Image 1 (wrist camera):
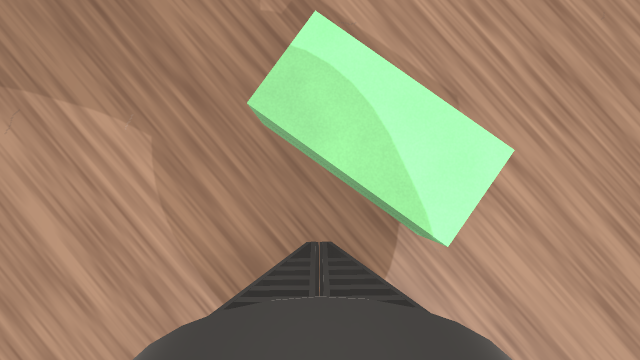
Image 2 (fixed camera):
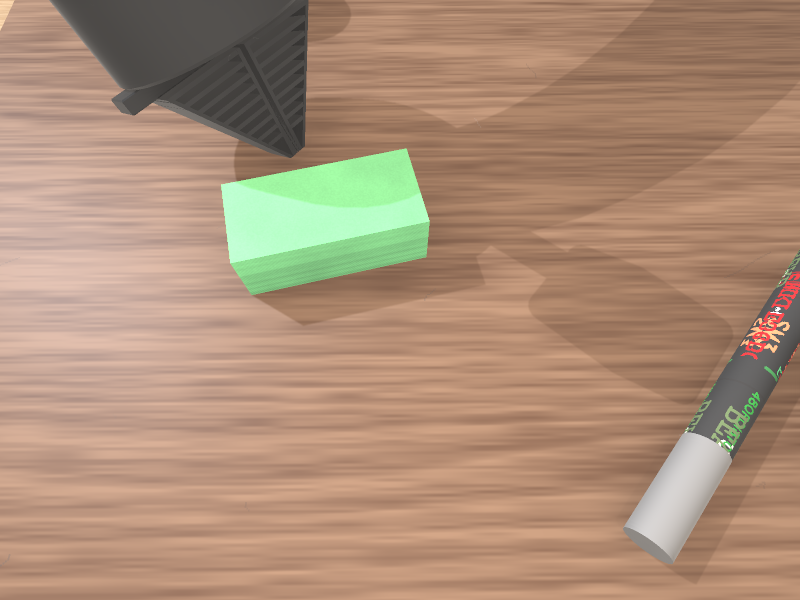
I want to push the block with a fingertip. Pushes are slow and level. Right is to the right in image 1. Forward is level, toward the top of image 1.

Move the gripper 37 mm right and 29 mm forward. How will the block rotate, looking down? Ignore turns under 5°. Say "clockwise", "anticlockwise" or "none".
anticlockwise

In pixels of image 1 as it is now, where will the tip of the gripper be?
(417, 181)

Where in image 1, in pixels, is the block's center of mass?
(372, 135)

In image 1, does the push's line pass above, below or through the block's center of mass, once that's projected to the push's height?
Below it

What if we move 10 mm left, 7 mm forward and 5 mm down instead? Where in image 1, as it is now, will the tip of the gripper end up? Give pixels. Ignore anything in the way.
(294, 241)

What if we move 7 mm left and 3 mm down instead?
(301, 259)

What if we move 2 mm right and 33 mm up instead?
(326, 289)

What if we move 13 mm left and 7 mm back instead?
(282, 280)

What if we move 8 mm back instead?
(319, 282)
